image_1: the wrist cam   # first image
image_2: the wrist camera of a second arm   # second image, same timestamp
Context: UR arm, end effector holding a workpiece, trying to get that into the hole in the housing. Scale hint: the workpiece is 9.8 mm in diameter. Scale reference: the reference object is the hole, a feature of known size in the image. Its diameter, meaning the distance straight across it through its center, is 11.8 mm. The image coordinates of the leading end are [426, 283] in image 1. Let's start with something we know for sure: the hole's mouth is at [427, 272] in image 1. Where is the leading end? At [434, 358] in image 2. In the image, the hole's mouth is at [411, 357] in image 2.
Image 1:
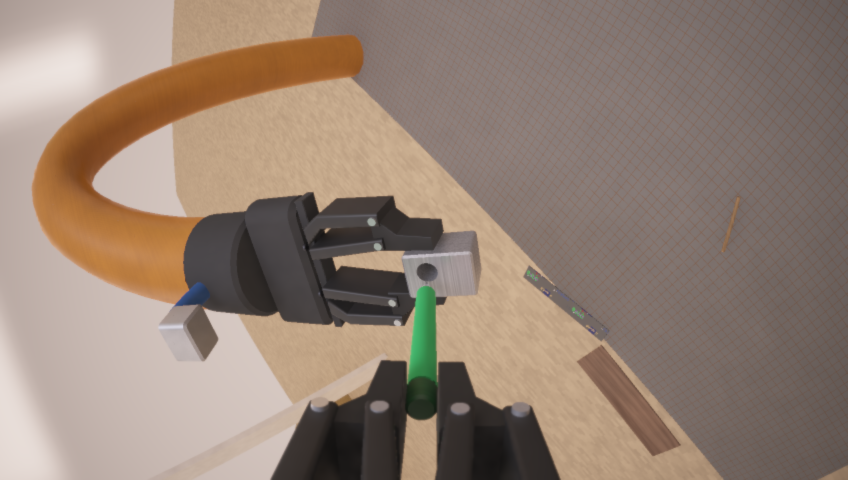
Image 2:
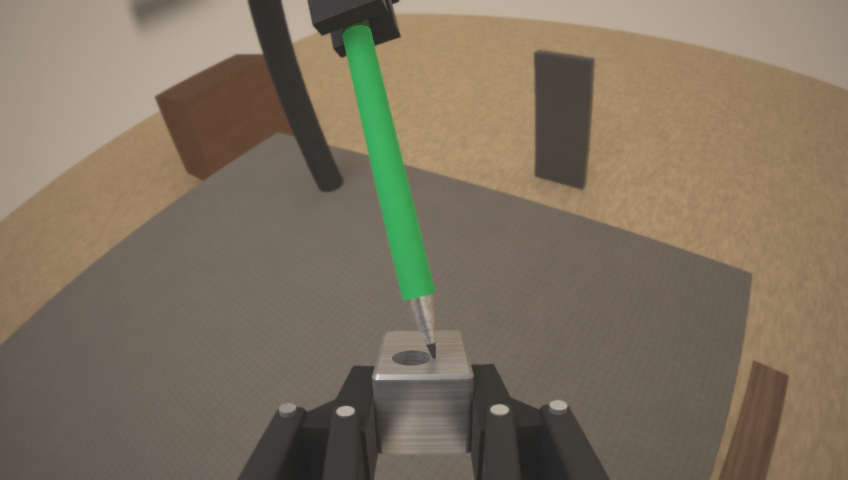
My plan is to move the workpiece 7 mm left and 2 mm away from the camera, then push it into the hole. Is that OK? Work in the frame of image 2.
No. Tilt the workpiece's back end 13° right and 13° toward the camera, pivoting on its leading end. Then make that move, and guide it straight in.
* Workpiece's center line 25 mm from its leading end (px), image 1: [425, 299]
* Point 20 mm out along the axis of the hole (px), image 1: [419, 293]
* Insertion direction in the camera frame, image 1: [0.20, -0.45, 0.87]
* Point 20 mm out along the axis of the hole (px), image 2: [410, 292]
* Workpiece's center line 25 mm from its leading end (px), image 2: [414, 275]
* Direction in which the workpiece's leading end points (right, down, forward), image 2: [0.24, 0.96, -0.11]
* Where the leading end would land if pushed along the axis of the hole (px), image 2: [434, 359]
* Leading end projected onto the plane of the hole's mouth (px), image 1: [426, 282]
